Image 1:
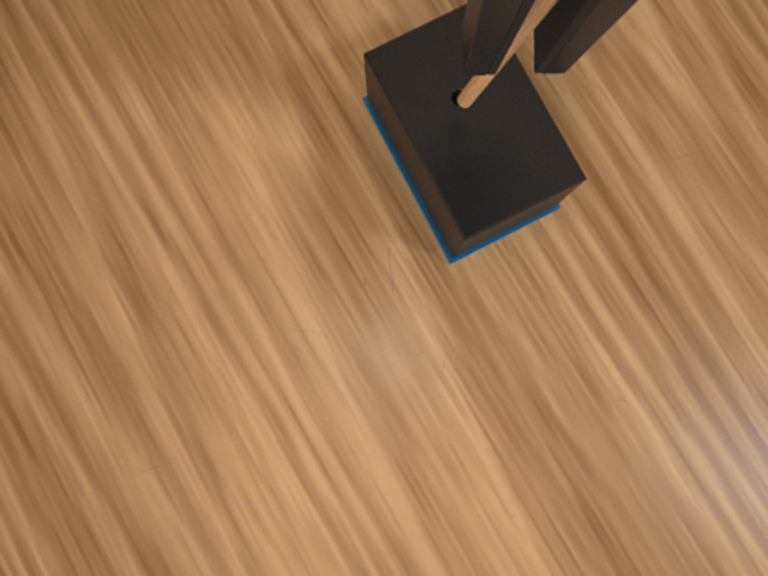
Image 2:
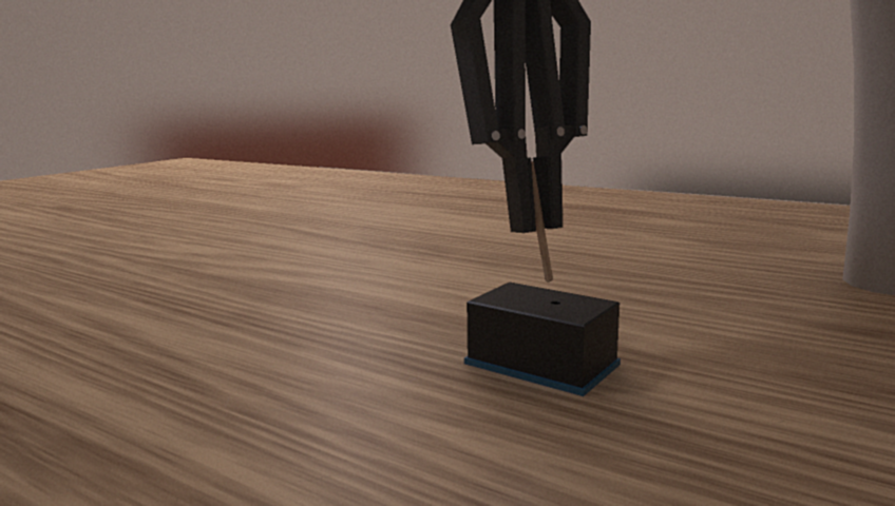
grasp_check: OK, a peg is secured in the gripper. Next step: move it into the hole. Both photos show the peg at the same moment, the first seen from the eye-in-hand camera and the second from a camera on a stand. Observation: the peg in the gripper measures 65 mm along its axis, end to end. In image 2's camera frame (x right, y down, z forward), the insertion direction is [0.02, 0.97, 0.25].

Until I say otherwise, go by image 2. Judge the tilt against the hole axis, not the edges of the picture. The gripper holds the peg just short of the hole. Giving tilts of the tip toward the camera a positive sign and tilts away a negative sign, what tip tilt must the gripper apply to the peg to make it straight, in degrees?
+4°
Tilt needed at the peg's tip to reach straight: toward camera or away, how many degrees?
Toward, 4°
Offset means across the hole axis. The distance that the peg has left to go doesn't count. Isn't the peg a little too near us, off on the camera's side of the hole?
No
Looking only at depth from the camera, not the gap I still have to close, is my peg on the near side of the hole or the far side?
It's on the far side.
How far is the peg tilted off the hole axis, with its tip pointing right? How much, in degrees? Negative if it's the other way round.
+10
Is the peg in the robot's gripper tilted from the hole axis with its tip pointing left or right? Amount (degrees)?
right, 10°
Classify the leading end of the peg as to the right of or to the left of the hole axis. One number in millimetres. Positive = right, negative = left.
-4
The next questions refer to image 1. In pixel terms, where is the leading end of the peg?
[464, 100]
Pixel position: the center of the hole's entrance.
[459, 97]
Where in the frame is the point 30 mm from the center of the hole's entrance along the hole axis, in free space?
[474, 44]
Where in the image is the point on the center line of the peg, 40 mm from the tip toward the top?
[520, 30]
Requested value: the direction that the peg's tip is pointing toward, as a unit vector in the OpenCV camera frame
[-0.17, 0.06, 0.98]
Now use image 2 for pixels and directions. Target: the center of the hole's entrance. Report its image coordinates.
[555, 302]
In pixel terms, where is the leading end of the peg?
[549, 280]
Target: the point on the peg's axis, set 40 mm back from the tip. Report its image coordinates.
[536, 209]
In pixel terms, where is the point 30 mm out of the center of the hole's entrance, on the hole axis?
[556, 248]
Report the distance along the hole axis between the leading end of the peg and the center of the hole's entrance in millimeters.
11 mm
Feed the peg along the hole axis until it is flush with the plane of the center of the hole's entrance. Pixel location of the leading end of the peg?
[549, 299]
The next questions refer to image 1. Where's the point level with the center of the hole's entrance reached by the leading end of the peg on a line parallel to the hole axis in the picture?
[459, 116]
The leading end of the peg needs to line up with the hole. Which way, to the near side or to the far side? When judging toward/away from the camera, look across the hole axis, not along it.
far side
